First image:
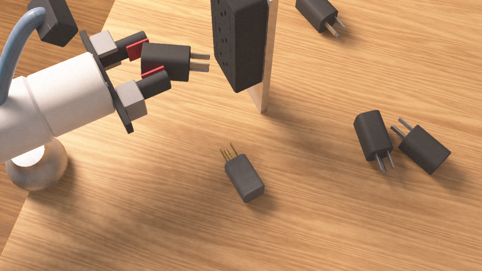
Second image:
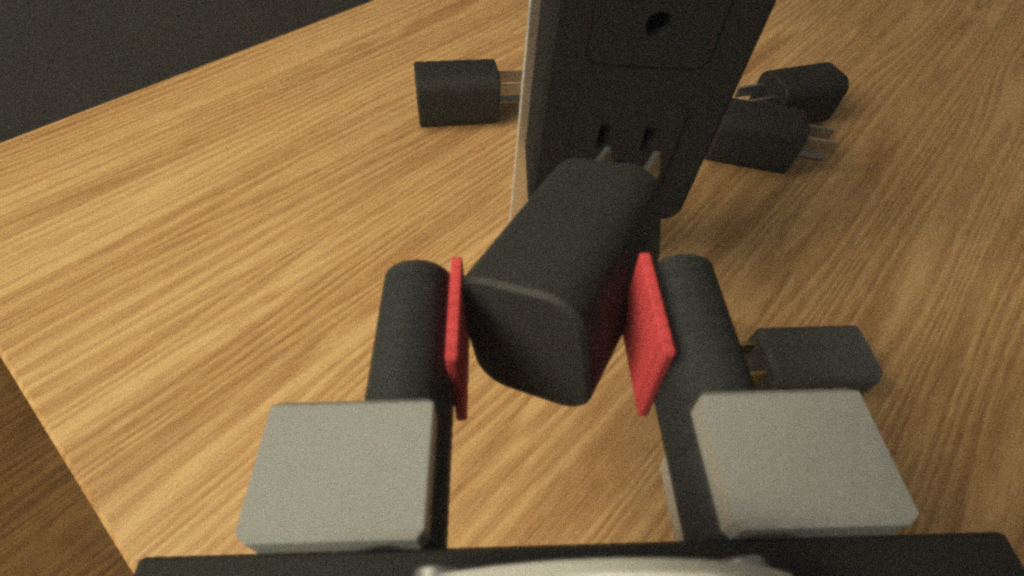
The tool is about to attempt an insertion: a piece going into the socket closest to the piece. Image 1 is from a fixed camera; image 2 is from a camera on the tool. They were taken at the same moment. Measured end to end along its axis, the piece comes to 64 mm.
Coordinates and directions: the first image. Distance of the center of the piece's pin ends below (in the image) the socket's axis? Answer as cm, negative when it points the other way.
-0.2
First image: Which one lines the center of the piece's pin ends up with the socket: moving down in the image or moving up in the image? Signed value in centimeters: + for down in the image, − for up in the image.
0.2
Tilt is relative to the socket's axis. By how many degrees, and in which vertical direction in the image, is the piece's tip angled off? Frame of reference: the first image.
28° down
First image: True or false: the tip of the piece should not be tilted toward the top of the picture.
False
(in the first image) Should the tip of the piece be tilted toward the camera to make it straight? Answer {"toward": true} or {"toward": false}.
{"toward": false}
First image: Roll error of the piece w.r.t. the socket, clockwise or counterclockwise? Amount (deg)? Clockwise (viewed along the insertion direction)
Counterclockwise, 16°
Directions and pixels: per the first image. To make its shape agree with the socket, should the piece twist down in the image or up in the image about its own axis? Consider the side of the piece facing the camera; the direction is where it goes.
Down
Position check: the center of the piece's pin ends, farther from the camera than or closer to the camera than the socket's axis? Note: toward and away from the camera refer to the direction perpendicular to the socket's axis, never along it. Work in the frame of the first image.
Closer
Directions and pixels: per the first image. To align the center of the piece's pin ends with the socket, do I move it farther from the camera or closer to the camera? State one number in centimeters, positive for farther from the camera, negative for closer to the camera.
0.4
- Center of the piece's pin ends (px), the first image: [209, 65]
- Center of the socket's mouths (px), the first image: [223, 61]
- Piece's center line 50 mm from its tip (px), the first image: [156, 61]
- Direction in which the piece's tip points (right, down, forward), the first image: [1.00, 0.07, 0.07]
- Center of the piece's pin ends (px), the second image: [632, 177]
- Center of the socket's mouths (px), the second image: [621, 152]
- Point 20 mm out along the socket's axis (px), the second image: [631, 202]
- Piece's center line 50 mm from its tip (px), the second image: [552, 300]
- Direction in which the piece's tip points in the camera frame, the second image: [0.47, -0.64, 0.61]
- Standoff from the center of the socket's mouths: 1.6 cm
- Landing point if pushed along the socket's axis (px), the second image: [624, 139]
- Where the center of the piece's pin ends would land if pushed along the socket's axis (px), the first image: [223, 59]
